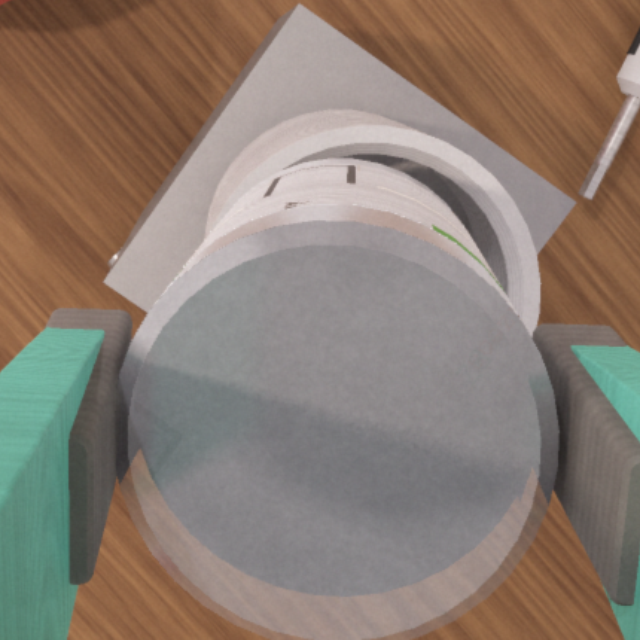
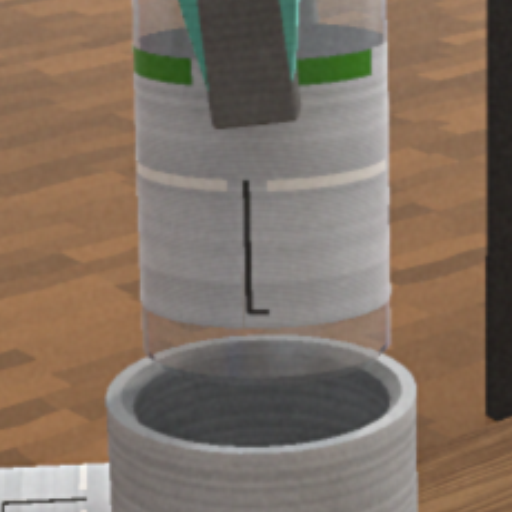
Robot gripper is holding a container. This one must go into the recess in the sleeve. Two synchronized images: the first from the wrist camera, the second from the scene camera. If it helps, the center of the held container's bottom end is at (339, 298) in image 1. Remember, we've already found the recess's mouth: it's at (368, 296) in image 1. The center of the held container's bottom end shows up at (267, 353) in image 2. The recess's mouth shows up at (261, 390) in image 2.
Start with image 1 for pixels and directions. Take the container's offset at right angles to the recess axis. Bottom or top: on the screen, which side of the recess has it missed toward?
top
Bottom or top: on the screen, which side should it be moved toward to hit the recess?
bottom
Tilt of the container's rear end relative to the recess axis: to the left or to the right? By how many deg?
Left, 6.0°
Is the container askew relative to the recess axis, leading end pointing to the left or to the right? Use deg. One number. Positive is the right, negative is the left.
6.0
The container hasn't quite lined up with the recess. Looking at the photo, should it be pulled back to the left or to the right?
It should be pulled back to the right.
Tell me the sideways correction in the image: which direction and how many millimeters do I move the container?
Right, 5.0 mm
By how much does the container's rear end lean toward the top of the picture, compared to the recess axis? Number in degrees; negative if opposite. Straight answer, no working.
-0.1
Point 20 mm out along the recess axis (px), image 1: (385, 325)
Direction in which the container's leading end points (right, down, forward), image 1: [0.12, -0.13, 0.98]
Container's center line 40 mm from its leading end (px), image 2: (262, 130)
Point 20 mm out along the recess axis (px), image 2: (258, 282)
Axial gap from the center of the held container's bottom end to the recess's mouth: 4.9 mm
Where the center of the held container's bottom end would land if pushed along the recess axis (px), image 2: (267, 379)
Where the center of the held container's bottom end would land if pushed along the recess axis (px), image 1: (336, 291)
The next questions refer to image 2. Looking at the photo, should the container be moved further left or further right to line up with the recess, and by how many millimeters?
Further left, 1.1 mm
